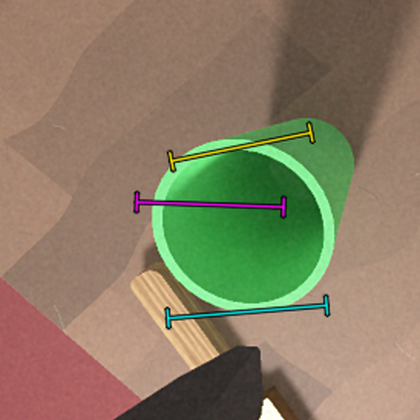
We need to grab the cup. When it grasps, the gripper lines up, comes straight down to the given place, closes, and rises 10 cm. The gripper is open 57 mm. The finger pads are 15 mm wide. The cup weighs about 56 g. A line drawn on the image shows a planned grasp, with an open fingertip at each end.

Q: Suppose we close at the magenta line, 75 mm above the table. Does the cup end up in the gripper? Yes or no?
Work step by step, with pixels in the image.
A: Open fingertips: (136, 202) and (283, 206)
Way in: clear.
The fingers overlap it by 28 mm from their tips.
Width at the pads: 5 mm
Once gripped, the pads press on it about 10° from head-on.
Weight: about 56 g
Center of mass: (282, 189), 28 mm horizontally from the middle of where it's gripped
The pads can hold that.
Answer: Yes
